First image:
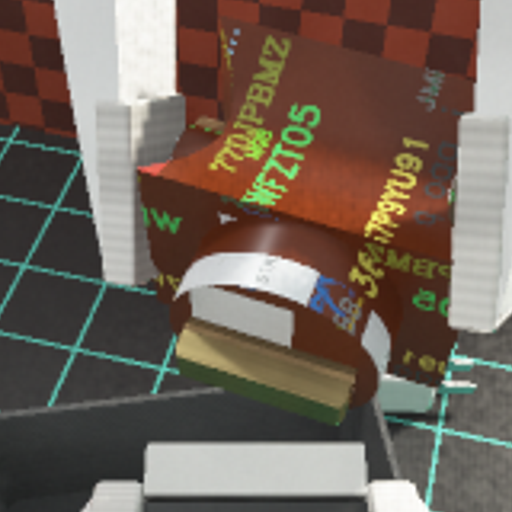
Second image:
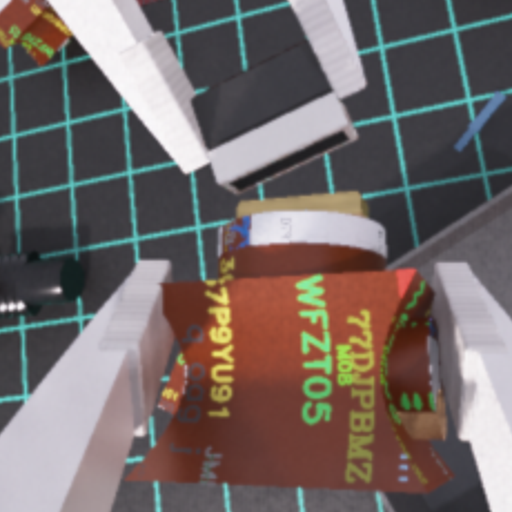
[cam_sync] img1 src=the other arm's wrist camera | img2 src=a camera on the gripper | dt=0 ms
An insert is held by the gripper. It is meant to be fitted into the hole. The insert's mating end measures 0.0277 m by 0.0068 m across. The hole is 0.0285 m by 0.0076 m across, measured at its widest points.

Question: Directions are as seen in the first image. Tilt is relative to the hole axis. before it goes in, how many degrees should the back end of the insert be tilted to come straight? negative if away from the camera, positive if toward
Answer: -4°
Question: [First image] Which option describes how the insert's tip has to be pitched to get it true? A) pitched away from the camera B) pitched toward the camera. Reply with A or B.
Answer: B
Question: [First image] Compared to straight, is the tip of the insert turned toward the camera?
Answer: No
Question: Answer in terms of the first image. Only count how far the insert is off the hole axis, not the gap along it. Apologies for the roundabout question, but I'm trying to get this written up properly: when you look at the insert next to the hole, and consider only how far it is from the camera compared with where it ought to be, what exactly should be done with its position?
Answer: Move it farther from the camera
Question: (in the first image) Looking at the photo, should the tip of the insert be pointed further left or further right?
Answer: It should be pointed further right.
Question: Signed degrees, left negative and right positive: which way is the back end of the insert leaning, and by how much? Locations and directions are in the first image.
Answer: +20°
